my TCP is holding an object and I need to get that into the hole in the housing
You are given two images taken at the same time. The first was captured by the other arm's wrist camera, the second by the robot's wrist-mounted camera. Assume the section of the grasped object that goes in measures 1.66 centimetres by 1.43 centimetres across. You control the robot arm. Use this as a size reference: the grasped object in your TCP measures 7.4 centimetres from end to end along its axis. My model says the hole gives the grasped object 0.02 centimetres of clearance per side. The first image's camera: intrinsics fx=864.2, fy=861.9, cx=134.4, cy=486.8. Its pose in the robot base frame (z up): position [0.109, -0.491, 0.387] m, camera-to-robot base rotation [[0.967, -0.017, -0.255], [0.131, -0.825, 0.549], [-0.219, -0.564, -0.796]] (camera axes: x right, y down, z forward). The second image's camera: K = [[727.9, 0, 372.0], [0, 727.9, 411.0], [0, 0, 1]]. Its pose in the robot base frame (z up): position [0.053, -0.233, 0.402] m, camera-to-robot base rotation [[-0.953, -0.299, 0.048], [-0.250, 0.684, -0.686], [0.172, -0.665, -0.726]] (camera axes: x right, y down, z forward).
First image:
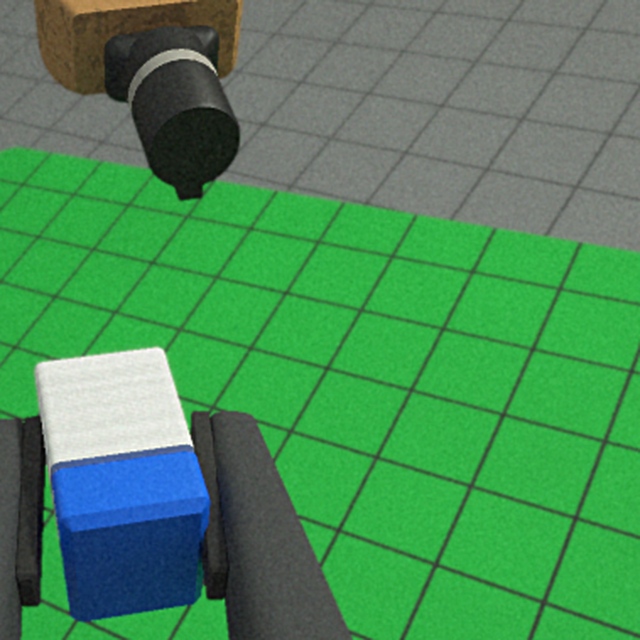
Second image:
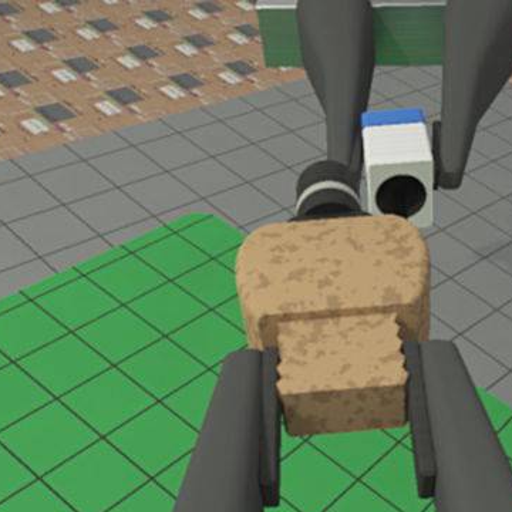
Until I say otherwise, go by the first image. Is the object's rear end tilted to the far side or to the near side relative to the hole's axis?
Near side
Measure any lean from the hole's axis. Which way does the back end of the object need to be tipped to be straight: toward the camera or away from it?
The back end needs to be tipped away from the camera.
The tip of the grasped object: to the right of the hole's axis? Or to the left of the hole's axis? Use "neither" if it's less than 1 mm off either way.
Right
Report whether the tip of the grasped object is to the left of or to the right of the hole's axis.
Right
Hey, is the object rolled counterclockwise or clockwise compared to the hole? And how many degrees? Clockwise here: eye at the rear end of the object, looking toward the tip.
1 degree clockwise
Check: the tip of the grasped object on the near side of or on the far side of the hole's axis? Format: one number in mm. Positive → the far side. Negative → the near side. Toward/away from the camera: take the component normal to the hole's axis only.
-17.5
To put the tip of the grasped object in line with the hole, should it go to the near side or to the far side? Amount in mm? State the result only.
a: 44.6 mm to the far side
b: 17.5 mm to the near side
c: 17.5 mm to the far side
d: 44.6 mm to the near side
c
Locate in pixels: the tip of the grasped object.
(194, 149)
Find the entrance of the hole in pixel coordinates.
(102, 412)
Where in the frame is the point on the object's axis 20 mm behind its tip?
(164, 71)
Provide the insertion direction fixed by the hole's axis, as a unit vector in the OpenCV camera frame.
[0.18, 0.75, -0.63]
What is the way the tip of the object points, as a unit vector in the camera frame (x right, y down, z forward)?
[0.20, 0.82, -0.53]
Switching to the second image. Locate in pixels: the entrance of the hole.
(400, 197)
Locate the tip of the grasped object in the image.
(327, 188)
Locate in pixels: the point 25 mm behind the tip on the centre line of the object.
(332, 245)
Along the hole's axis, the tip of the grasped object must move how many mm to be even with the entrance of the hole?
28.0 mm
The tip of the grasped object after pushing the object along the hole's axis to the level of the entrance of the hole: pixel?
(324, 124)
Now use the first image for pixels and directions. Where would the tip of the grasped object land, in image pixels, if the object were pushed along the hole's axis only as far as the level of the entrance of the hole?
(245, 261)
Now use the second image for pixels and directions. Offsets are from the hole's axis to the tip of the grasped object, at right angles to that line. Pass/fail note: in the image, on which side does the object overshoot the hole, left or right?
Left
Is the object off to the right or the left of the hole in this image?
The left
